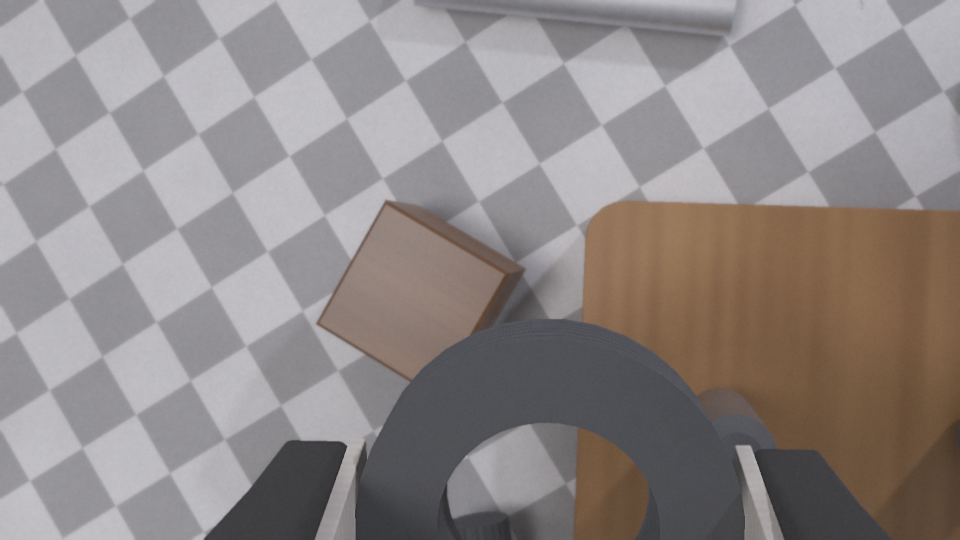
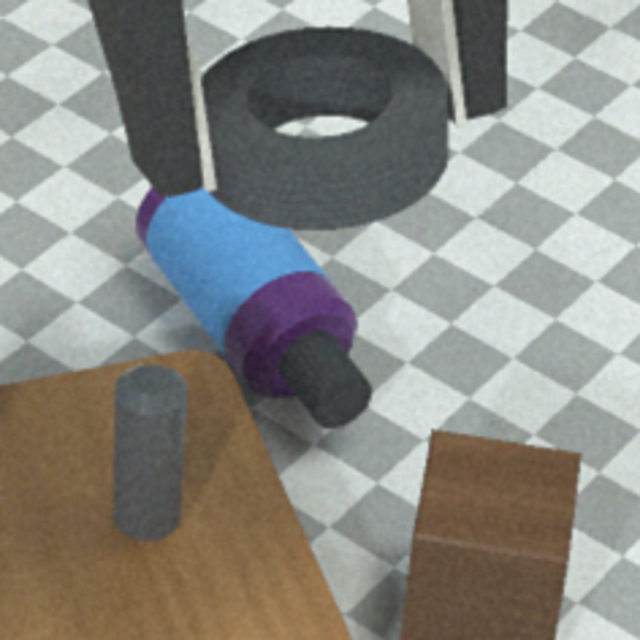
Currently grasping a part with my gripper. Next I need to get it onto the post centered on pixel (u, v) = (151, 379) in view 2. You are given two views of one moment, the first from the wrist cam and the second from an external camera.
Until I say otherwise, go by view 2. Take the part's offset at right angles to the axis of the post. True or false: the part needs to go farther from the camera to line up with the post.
False
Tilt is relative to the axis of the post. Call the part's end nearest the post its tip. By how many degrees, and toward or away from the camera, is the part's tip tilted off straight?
5 degrees, toward the camera.
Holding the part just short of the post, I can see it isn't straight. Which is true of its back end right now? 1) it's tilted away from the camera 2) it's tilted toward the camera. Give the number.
1
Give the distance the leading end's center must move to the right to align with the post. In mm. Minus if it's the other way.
-21.8
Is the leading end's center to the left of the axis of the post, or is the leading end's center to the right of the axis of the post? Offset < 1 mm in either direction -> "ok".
Right
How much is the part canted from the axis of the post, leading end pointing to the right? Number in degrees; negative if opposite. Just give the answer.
+7
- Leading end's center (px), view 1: (547, 490)
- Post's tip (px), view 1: (738, 456)
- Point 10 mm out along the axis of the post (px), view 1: (746, 473)
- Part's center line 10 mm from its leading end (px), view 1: (547, 530)
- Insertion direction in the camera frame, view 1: [0.14, -0.03, 0.99]
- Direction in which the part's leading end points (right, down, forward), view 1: [0.06, -0.15, 0.99]
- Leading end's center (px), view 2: (323, 157)
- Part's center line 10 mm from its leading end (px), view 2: (319, 95)
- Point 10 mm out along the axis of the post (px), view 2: (153, 328)
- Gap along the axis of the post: 39.0 mm
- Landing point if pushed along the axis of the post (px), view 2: (305, 367)
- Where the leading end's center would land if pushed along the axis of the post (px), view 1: (570, 420)
